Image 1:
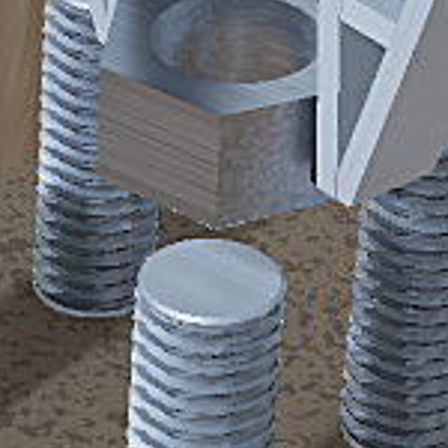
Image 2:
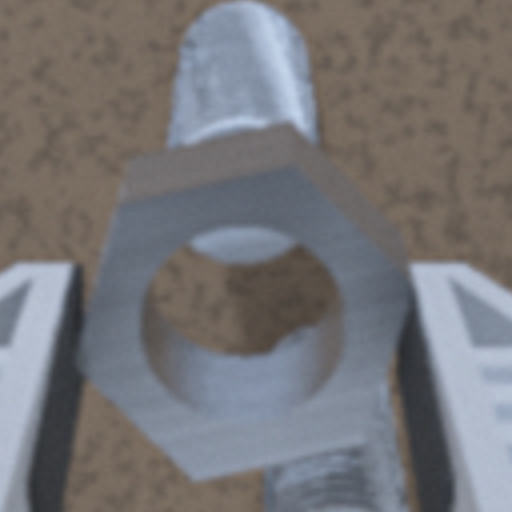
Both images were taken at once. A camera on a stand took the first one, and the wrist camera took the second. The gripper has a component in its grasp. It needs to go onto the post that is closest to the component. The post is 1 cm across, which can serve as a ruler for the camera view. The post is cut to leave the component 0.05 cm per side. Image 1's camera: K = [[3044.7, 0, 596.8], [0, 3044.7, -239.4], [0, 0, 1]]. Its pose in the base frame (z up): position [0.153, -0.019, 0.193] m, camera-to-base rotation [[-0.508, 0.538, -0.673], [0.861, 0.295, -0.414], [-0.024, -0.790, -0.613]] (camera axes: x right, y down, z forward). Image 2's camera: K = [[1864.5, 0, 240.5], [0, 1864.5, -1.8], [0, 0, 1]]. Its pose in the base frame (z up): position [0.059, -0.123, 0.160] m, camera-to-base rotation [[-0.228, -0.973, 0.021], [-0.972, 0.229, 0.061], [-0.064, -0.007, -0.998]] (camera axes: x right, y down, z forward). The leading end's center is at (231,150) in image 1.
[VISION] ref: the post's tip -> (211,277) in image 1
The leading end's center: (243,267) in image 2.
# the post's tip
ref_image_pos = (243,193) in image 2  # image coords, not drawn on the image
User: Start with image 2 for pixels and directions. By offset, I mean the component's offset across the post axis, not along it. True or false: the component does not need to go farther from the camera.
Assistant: True

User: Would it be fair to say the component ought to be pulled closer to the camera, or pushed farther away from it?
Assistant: pulled

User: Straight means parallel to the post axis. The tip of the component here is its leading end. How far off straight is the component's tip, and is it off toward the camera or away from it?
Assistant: 2°, away from the camera

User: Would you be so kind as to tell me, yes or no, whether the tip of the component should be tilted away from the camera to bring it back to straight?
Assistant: No
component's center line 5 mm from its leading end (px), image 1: (234,84)
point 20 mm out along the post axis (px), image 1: (231,10)
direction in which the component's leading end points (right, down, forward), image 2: [0.00, -0.22, 0.98]
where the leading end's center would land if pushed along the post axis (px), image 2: (243,207)
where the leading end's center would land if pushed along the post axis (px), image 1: (222,272)
